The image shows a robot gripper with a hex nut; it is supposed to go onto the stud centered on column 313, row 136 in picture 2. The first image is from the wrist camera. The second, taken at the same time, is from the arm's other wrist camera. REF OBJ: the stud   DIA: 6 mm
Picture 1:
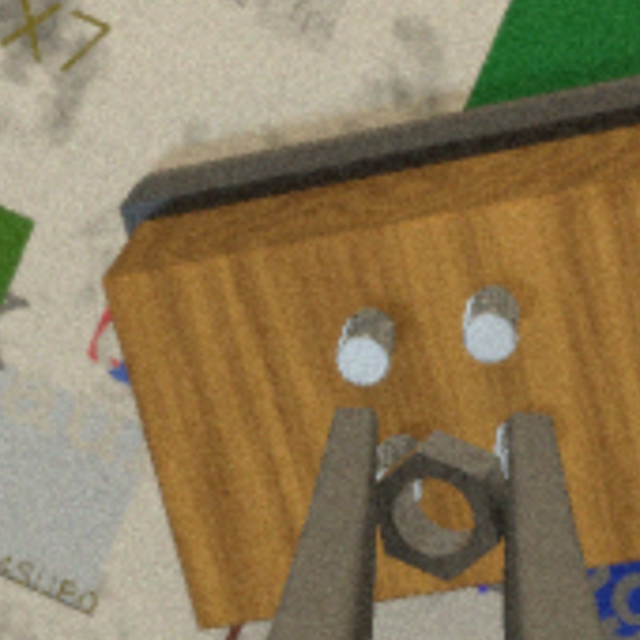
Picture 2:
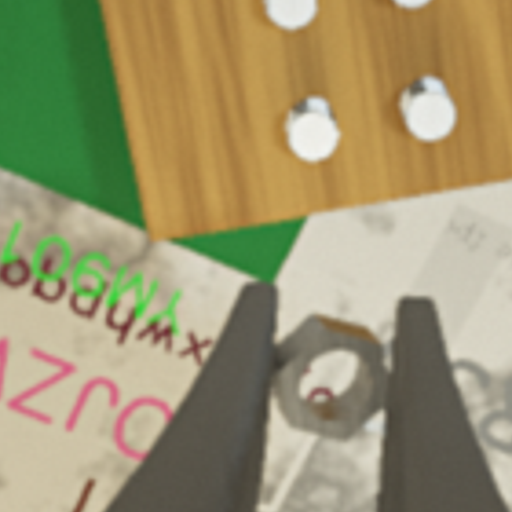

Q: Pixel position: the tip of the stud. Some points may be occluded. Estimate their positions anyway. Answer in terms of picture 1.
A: [489, 338]
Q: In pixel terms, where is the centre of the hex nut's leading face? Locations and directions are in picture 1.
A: [452, 492]
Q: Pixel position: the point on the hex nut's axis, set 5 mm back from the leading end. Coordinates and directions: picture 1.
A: [433, 516]
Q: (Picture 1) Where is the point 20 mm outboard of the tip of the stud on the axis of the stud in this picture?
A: [479, 410]
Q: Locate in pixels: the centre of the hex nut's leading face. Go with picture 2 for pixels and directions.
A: [321, 366]
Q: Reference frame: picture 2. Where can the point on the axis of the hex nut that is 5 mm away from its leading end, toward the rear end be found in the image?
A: [336, 386]
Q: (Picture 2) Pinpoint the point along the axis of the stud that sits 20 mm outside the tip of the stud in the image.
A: [317, 174]
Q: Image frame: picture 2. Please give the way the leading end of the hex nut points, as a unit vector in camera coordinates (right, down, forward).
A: [-0.23, -0.42, 0.88]
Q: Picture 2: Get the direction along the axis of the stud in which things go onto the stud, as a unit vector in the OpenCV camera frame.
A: [0.01, -0.40, 0.92]
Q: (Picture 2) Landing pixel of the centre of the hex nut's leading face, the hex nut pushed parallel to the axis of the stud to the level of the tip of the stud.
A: [308, 210]
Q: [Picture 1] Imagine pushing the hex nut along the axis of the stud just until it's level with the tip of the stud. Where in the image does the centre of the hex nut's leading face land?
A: [489, 259]
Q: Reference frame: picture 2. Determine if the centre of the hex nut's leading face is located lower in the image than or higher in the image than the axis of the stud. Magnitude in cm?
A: 0.90 cm lower
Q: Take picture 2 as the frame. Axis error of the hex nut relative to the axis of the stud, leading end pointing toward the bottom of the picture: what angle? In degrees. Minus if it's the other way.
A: -2
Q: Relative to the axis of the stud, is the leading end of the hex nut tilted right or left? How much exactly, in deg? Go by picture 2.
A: 14° left
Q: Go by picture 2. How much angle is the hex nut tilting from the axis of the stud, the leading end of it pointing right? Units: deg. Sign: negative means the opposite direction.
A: -14
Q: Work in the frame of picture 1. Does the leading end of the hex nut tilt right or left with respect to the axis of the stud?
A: right
